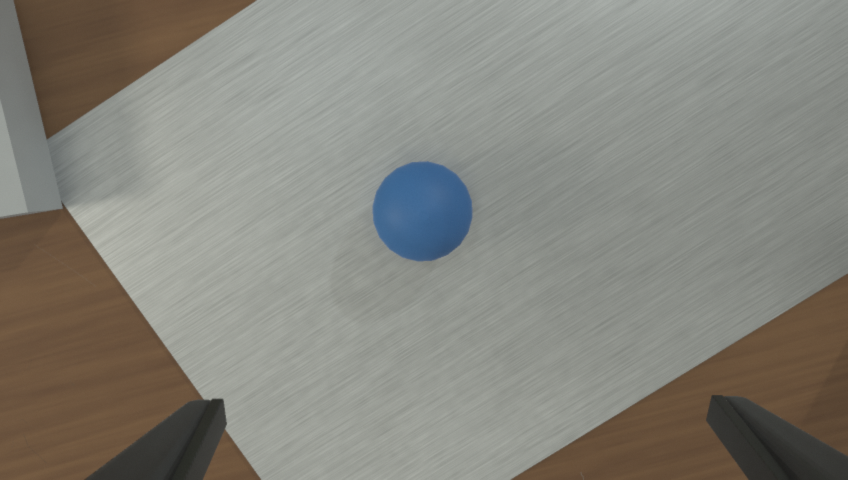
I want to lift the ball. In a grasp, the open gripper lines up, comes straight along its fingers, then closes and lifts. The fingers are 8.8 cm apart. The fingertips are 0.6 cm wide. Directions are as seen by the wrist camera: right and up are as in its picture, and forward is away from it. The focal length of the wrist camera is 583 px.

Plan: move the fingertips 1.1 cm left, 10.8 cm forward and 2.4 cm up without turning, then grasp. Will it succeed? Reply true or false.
false
